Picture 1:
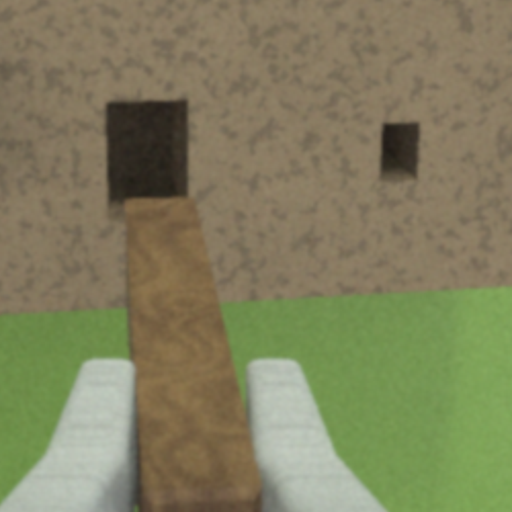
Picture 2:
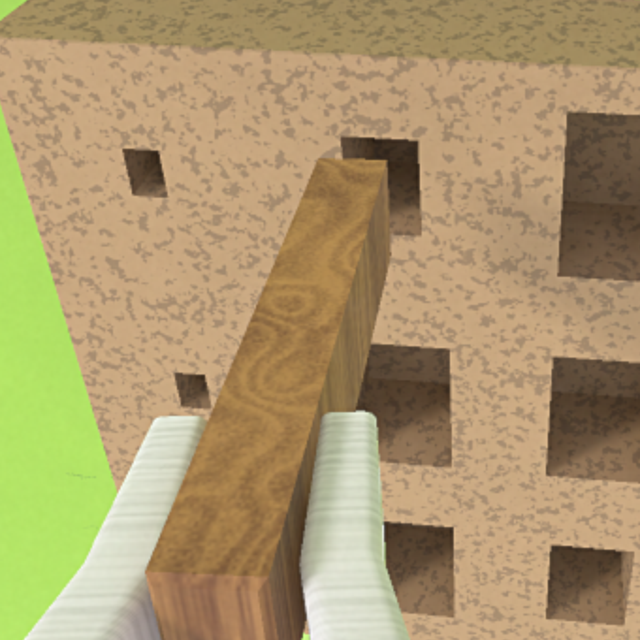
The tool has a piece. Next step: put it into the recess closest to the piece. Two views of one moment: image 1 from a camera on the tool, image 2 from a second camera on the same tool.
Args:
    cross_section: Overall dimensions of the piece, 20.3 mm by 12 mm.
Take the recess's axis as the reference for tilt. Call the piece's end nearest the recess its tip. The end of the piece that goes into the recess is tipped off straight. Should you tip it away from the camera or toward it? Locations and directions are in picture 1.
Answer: away
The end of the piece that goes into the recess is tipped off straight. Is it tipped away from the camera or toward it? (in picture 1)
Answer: toward
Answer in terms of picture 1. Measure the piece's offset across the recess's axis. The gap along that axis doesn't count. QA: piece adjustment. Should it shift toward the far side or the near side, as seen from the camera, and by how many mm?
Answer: Near side, 10 mm
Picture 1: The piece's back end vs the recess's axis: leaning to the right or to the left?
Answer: Left
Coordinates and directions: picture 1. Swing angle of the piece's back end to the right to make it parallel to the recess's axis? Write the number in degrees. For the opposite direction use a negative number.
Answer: +3.6
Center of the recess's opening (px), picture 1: [147, 161]
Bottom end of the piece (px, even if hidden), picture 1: [159, 250]
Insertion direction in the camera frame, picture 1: [-0.13, -0.23, 0.96]
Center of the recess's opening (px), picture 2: [382, 187]
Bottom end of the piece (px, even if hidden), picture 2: [356, 205]
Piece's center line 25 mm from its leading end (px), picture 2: [329, 292]
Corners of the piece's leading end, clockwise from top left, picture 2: [324, 160], [382, 162], [386, 248], [331, 246]
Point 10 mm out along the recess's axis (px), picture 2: [372, 216]
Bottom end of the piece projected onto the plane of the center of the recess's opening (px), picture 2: [378, 144]
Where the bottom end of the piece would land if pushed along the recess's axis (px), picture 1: [148, 213]
